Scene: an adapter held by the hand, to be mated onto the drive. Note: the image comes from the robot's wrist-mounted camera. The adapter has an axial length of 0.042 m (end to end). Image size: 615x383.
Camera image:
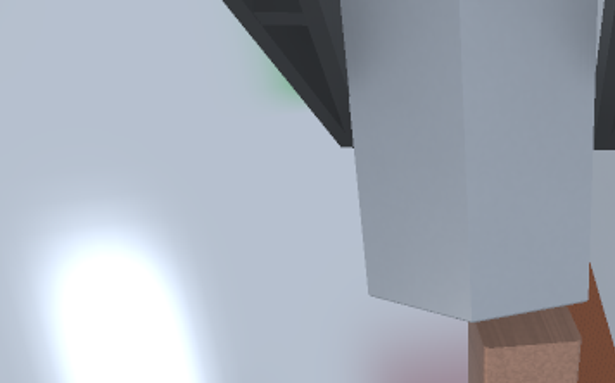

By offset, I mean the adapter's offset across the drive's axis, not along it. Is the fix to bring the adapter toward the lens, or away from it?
Away from the lens, 1.1 mm.
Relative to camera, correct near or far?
Far
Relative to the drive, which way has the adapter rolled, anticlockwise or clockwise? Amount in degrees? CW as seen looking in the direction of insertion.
clockwise, 16 degrees
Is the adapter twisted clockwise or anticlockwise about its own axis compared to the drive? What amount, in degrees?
clockwise, 16 degrees
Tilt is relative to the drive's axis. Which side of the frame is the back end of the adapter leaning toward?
Left
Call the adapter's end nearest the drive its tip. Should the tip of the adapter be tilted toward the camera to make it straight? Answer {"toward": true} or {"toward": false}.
{"toward": false}
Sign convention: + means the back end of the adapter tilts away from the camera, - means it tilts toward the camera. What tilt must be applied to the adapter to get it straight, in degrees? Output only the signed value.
-10
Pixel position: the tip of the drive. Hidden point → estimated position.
[523, 317]
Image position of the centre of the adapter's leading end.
[484, 277]
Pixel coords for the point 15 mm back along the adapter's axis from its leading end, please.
[480, 152]
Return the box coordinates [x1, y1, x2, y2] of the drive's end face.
[466, 288, 583, 348]
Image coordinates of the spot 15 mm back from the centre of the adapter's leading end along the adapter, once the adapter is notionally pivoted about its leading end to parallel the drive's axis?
[485, 160]
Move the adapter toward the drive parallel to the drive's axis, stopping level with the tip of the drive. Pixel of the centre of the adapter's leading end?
[483, 320]
